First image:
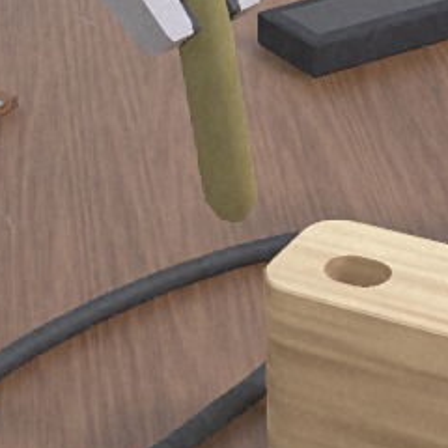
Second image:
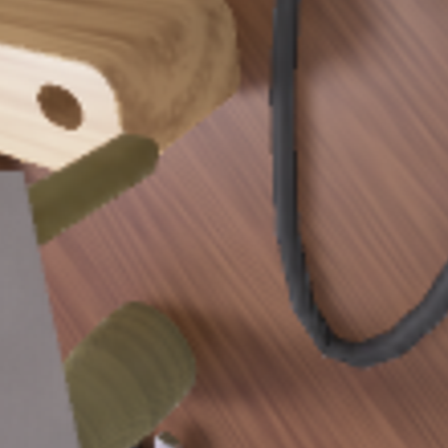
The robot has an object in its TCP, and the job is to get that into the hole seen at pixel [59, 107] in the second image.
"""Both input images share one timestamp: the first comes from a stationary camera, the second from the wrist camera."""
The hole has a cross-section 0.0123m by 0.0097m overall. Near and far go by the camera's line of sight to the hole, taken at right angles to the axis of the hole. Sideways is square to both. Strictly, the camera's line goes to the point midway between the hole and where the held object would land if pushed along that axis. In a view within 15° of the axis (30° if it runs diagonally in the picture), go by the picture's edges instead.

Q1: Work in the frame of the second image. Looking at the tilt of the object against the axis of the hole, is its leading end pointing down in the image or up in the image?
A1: Down

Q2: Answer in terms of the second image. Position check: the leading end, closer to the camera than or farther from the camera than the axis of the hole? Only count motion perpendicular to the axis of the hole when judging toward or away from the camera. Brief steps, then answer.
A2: The second image: leading end at (145, 147), hole at (59, 107)
The first image: leading end at (233, 214), hole at (357, 270)
Let g be the gap along the axis, d the offset away from the second image's camera, and s the offset downward in the second image
s ≈ 15.7 mm
In the second image it looks -9.2 mm out along the axis: 0.77 g + 0.64 d - 0.03 s = -9.2
In the first image it looks -22.5 mm across the axis (right is positive): 0.98 d - 0.21 s = -22.5
Solving: g = 5.0 mm, d = -19.6 mm
Answer: Closer

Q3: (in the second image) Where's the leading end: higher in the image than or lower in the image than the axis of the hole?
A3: Lower

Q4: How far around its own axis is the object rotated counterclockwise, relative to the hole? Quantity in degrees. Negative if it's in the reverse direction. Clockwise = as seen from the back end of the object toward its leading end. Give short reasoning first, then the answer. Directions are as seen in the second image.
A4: Across its leading end, its midline runs from (145, 136) to (146, 159)
Matched to the hole, that would run from (145, 136) to (146, 159)
So it's rolled about 0°
Answer: 0

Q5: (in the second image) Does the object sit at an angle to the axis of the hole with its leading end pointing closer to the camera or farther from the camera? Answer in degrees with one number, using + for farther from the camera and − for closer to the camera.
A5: 7

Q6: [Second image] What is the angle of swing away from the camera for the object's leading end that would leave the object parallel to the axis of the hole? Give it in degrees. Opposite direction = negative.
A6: -7
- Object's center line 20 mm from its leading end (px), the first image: (218, 121)
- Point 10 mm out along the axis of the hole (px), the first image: (357, 221)
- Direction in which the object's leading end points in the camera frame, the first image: [0.16, 0.82, 0.55]
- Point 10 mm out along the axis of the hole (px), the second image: (27, 128)
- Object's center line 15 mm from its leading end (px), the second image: (98, 177)
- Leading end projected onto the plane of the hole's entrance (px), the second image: (161, 135)
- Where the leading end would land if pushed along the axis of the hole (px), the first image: (234, 237)
